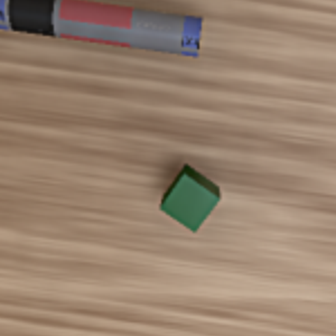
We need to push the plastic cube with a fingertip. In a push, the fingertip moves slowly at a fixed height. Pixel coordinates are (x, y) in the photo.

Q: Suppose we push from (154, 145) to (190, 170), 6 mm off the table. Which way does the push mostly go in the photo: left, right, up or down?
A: right

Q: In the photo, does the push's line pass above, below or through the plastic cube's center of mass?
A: Above it

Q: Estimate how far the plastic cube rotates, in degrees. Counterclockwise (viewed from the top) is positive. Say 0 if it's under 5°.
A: -49
